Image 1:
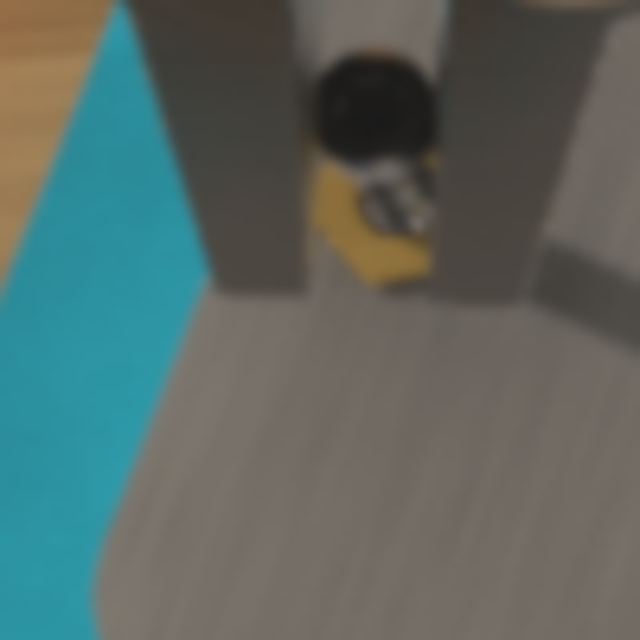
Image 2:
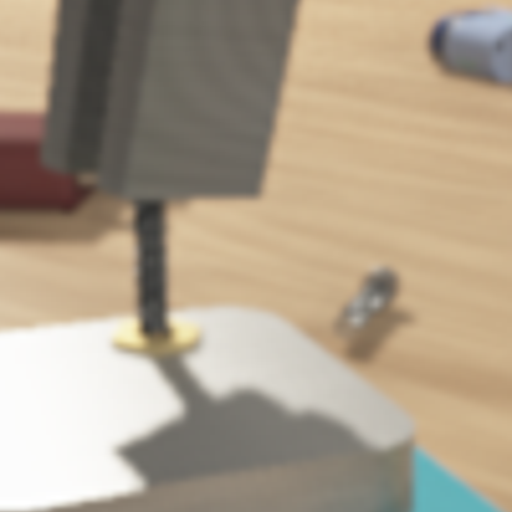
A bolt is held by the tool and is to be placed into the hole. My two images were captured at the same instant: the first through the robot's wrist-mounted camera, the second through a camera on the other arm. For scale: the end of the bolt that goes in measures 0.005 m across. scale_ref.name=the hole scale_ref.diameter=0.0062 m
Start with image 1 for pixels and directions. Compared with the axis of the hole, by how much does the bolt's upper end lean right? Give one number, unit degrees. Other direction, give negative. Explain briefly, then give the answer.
Tip at [400, 201]
20 mm back along its center line: [381, 138]
If it were straight, that would be at [379, 138]
The difference has a component of 1.9 px right
At about 15.74 px/mm, that's 1.9 / 15.74 = 0.1 mm
Its upper end leans asin(0.1 / 20) = 0° that way
Answer: 0

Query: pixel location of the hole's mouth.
[398, 195]

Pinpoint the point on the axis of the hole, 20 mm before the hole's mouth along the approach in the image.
[377, 131]

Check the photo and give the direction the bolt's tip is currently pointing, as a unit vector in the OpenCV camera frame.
[0.05, 0.20, 0.98]

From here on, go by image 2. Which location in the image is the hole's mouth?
[155, 331]

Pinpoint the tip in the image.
[153, 331]

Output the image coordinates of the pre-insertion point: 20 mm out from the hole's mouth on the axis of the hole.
[150, 188]

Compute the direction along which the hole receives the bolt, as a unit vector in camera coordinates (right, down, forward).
[0.03, 0.91, 0.42]

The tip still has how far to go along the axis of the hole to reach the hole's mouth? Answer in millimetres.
0.2 mm

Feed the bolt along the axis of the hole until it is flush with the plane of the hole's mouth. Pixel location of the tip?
[153, 332]

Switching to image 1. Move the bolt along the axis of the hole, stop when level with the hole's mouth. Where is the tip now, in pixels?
[400, 202]
